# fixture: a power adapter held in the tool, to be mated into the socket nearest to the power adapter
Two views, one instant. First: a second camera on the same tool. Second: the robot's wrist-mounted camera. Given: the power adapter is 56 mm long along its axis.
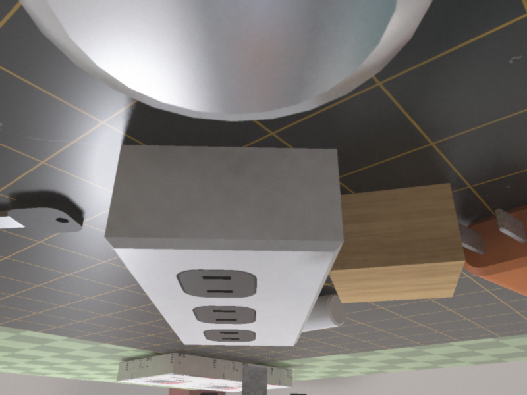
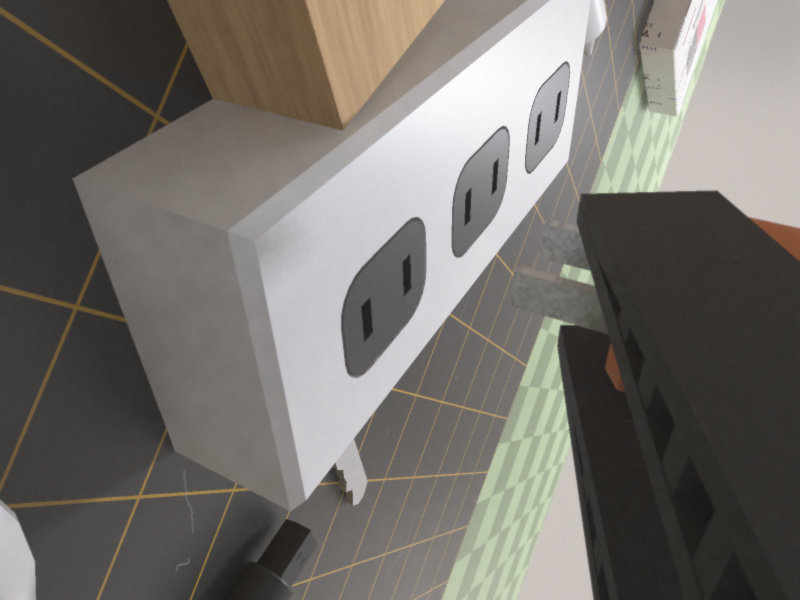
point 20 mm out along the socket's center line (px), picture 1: (213, 360)
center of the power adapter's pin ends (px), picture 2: (528, 260)
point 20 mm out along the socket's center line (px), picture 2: (501, 336)
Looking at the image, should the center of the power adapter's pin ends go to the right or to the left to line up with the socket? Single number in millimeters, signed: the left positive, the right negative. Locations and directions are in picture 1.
10.8
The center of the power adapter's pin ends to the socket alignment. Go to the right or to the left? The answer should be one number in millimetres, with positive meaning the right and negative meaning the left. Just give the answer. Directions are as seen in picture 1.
-10.8
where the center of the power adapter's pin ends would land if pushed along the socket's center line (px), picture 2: (404, 224)
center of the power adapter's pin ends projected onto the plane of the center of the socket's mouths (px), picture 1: (256, 291)
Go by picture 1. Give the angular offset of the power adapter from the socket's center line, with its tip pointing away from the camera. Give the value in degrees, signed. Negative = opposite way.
-3
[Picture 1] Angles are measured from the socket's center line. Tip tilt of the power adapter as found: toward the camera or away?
As found, the tip is tilted 3° toward the camera.
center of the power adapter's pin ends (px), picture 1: (255, 368)
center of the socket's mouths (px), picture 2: (387, 296)
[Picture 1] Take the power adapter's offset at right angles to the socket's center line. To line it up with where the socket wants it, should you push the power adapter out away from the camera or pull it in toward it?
Pull in
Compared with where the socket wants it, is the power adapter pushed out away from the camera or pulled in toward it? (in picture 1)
Pushed out
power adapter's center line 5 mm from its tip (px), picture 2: (561, 269)
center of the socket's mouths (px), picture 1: (218, 285)
